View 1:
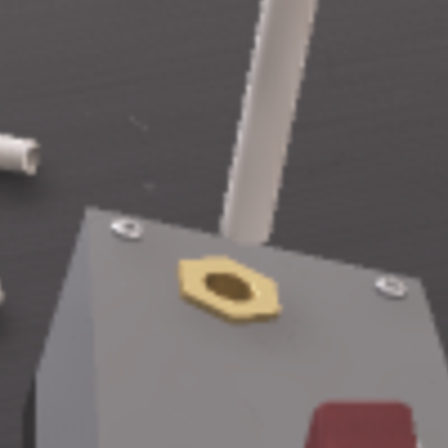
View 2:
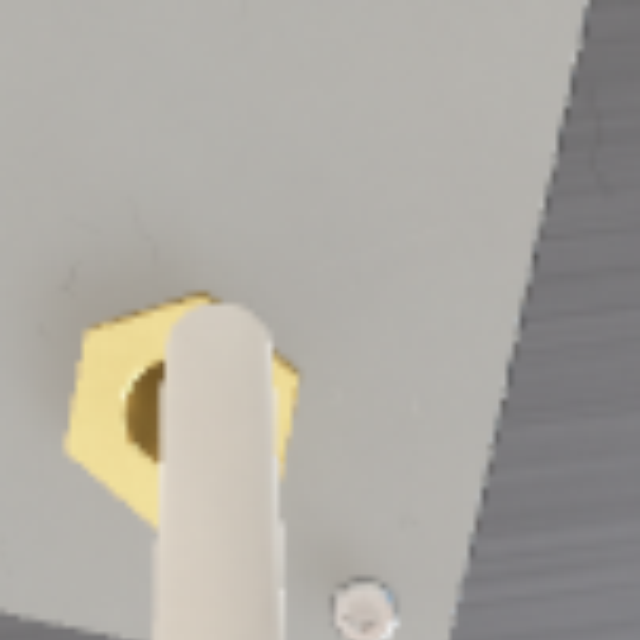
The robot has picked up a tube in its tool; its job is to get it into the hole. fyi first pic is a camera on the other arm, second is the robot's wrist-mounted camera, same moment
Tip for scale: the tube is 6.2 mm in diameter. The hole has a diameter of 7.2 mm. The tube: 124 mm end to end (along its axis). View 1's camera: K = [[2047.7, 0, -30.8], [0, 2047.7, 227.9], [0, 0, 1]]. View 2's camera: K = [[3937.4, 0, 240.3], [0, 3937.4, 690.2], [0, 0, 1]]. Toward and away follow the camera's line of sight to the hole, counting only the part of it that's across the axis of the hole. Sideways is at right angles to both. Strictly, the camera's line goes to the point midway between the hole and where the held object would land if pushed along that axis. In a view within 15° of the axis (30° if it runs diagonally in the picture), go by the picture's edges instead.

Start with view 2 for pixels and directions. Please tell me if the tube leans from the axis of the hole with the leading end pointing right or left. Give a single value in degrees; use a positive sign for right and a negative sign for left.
-7.3
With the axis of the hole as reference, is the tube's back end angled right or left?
right
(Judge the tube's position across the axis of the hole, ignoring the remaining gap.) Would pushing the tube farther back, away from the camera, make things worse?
No
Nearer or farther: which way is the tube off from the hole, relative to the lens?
Nearer
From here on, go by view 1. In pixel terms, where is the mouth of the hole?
(229, 285)
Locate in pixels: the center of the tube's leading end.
(244, 232)
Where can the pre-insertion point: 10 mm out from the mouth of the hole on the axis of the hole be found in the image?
(251, 223)
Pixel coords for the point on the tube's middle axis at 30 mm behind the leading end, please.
(286, 20)
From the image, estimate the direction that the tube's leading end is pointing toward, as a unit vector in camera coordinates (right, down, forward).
[-0.10, 0.85, 0.51]
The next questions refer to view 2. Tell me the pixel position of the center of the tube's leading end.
(218, 354)
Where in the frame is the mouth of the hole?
(180, 414)
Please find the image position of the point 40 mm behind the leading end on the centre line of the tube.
(219, 593)
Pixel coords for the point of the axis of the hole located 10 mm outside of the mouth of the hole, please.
(156, 463)
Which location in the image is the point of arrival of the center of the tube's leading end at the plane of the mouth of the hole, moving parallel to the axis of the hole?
(246, 295)
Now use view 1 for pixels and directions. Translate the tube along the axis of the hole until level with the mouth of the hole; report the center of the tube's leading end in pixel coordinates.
(215, 315)
